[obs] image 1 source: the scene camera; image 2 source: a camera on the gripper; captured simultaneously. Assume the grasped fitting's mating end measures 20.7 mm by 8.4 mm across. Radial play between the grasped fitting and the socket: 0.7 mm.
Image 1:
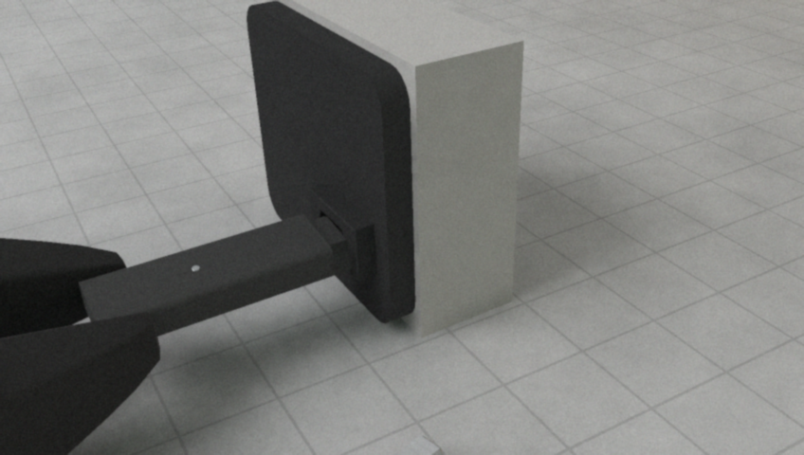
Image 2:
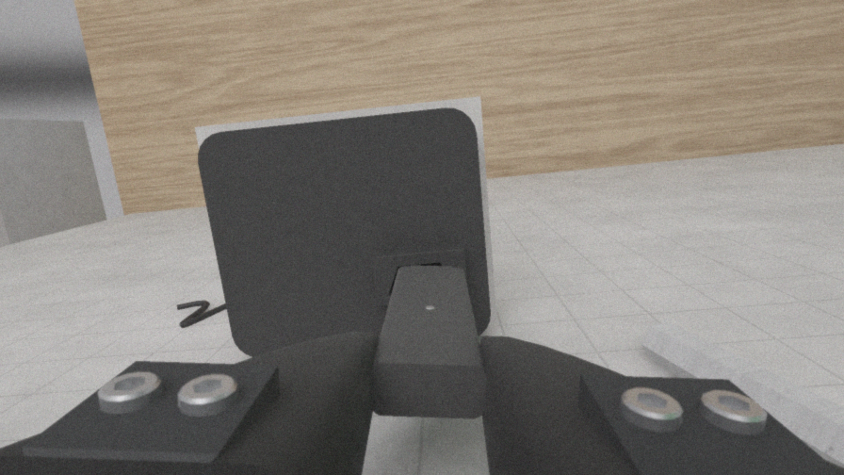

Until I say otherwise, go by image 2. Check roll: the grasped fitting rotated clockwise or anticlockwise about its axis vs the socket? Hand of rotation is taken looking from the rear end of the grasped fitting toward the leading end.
Clockwise
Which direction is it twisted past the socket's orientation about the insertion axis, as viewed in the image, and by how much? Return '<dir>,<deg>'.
clockwise,7
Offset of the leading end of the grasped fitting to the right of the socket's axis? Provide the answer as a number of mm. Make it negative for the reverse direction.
3
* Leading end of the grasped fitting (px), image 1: [336, 238]
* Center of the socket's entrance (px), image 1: [332, 233]
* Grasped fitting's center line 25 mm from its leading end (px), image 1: [258, 264]
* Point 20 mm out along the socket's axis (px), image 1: [270, 253]
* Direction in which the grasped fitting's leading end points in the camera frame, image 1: [0.86, -0.29, 0.42]
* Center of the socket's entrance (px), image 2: [420, 278]
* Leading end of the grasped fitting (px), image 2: [430, 277]
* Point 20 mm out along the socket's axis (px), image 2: [418, 298]
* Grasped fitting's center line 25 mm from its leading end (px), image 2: [430, 303]
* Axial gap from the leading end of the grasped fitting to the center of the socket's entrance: 0 mm
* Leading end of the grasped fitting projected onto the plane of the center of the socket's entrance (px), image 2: [430, 277]
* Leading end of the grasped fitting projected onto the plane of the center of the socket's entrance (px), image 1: [337, 238]
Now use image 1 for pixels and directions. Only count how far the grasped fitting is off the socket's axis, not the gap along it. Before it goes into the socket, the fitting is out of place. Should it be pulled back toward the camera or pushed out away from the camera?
Pushed out
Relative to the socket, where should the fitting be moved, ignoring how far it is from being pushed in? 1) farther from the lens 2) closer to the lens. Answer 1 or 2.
1
